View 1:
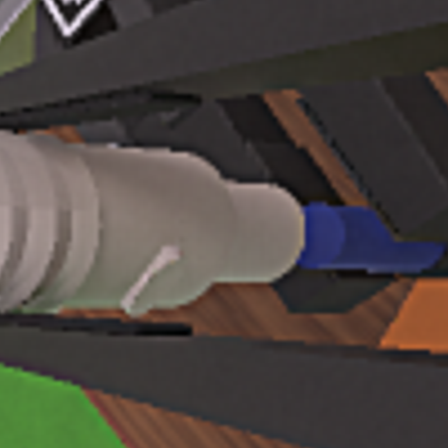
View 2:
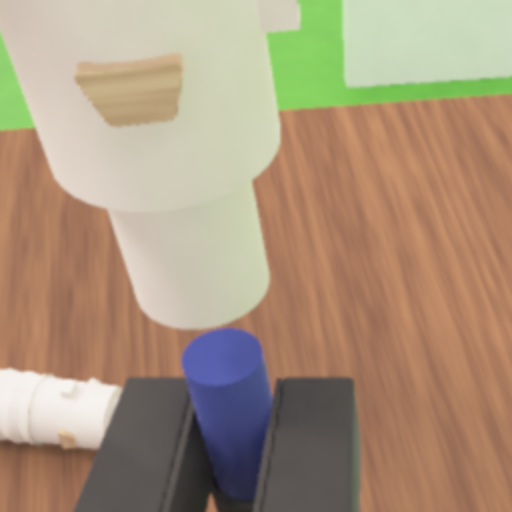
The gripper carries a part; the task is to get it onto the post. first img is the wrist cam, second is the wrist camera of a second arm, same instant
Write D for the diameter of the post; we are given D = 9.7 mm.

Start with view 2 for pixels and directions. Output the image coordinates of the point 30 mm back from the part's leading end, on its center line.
(138, 32)
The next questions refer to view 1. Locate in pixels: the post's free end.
(312, 236)
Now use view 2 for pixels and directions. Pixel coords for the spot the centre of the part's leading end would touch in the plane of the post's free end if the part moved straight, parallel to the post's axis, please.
(222, 356)
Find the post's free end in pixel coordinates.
(222, 356)
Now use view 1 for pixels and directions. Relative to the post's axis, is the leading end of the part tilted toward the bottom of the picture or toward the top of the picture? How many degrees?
0 degrees
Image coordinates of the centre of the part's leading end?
(259, 233)
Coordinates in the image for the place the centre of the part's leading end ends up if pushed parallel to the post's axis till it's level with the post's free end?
(312, 236)
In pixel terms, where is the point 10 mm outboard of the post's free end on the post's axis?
(265, 234)
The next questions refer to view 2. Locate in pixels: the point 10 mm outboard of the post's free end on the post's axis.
(206, 294)
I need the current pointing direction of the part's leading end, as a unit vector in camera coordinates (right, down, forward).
[0.00, 0.67, 0.74]
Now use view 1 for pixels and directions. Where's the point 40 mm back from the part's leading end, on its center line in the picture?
(46, 224)
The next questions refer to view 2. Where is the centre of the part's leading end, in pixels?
(204, 285)
